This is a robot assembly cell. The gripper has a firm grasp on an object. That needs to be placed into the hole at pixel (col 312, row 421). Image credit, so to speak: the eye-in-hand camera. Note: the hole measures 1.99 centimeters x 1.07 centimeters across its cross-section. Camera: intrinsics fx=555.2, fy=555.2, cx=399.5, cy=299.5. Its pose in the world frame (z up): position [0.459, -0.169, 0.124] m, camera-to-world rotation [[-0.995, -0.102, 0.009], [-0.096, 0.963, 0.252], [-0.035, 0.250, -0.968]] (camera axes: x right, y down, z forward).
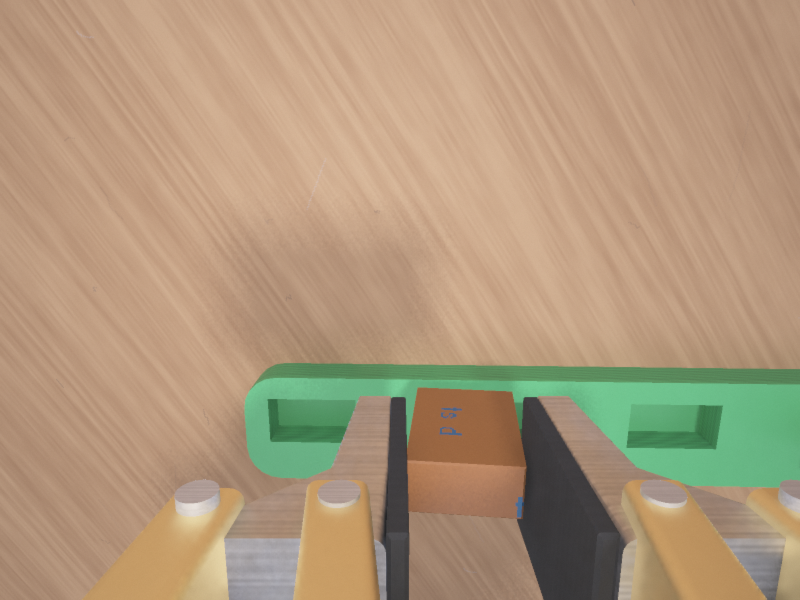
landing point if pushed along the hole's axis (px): (460, 388)
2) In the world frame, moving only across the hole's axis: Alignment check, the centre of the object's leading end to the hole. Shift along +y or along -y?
+y
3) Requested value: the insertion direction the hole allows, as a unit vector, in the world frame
[0.00, 0.00, -1.00]
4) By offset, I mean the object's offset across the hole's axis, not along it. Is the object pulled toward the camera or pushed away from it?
pulled
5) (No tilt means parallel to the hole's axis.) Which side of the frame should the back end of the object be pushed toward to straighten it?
Right
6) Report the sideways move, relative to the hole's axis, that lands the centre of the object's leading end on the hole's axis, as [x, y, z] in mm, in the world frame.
[32.4, 11.8, 0.0]
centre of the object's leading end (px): (463, 410)
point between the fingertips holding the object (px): (462, 459)
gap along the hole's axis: 11 mm
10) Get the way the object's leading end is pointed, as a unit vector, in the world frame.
[-0.07, -0.06, -1.00]
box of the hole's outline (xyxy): [267, 398, 356, 443]
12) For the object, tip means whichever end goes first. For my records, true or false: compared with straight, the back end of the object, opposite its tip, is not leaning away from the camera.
False
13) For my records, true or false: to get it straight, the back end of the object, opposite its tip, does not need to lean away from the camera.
True
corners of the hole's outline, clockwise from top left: (267, 398), (355, 400), (356, 443), (270, 441)
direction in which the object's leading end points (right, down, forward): [0.11, -0.30, 0.95]
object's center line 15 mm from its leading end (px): (464, 451)
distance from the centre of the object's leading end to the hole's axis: 34 mm
